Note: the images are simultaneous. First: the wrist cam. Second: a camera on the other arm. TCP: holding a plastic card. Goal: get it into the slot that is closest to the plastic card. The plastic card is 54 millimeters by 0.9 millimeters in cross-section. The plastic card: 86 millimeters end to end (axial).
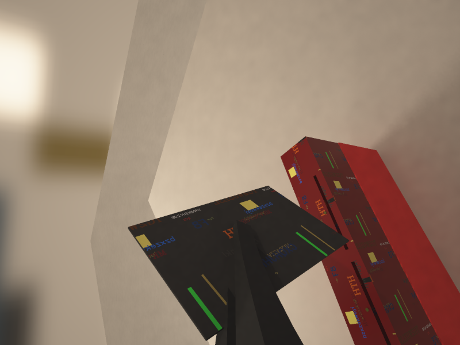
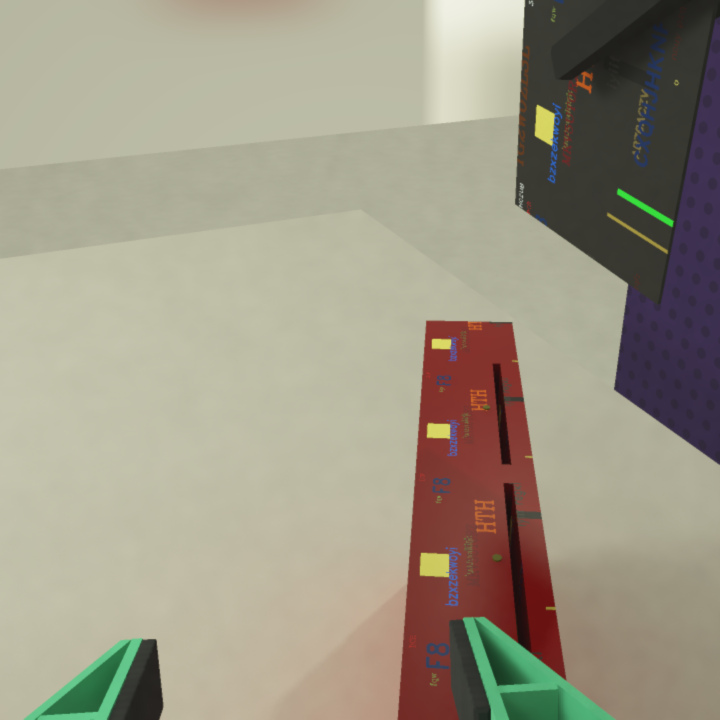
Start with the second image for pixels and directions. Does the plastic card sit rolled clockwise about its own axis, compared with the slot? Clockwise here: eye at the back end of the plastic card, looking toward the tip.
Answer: no

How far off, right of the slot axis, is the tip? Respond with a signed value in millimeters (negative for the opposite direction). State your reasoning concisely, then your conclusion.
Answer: Tip at [581, 249], slot at [500, 408]
Gap along the axis ≈ 49.0 mm
Pushed straight in, it lands at [563, 421]
Its miss has a component of 63.0 px right
Scale that way ≈ 3.7 px/mm
Offset = 63.0 / 3.7 = 17.0 mm
Answer: 17.0

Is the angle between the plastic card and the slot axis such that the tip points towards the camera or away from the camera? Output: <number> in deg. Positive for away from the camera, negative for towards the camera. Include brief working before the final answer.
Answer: If it were straight, the plastic card would be seen about 71° from end-on
It's seen about 57° from end-on
Its back end leans 71 - 57 = 14° towards the camera, so its tip points away from the camera
Answer: 14

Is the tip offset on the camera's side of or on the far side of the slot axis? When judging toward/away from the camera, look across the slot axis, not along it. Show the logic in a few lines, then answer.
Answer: The second image: tip at [581, 249], slot at [500, 408]
The first image: tip at [304, 210], slot at [329, 210]
Let g be the gap along the axis, d the offset away from the second image's camera, and s the offset to the right in the second image
s ≈ 17.0 mm
In the second image it looks 40.2 mm out along the axis: 0.87 g + 0.5 d - 0.02 s = 40.2
In the first image it looks -0.5 mm across the axis (down is positive): -0.97 d - 0.25 s = -0.5
Solving: g = 48.8 mm, d = -3.9 mm
Answer: camera's side
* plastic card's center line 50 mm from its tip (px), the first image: [236, 240]
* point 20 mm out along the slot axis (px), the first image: [311, 211]
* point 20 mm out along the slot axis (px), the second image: [505, 344]
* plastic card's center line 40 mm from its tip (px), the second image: [598, 91]
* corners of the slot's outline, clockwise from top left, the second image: [492, 363], [500, 363], [511, 464], [501, 464]
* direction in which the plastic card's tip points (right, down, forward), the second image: [0.08, 0.76, 0.64]
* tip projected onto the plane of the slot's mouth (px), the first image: [353, 208]

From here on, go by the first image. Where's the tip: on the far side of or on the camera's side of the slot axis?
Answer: camera's side
